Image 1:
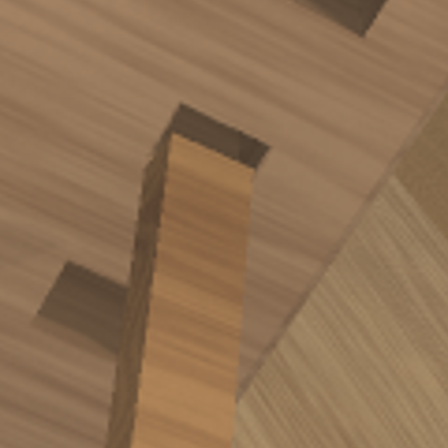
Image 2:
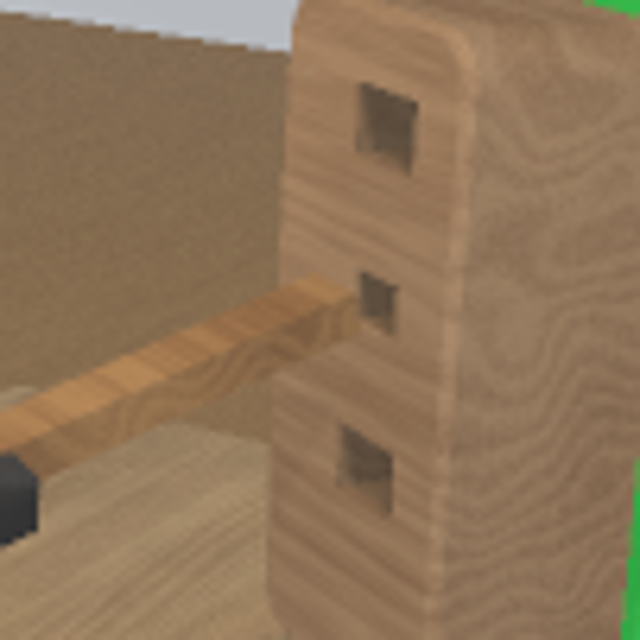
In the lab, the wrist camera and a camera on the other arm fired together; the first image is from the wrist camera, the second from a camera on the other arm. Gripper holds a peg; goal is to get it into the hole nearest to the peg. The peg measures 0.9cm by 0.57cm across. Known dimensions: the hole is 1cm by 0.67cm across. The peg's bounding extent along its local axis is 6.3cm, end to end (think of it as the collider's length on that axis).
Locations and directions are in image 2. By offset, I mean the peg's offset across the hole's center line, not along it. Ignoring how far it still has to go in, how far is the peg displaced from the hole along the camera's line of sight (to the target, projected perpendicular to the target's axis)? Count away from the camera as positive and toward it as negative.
+1.0 mm
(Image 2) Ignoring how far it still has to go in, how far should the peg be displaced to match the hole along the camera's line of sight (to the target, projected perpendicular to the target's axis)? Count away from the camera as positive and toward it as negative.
-1.0 mm
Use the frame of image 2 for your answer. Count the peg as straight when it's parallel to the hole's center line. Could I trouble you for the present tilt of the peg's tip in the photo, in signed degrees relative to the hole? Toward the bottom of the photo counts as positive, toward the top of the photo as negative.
-15°
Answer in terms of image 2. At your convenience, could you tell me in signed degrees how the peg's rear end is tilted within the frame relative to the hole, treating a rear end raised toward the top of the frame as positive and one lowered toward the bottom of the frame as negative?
-15°
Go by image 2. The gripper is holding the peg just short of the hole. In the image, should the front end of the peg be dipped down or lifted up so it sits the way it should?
down
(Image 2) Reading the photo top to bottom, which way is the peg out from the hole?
Toward the top
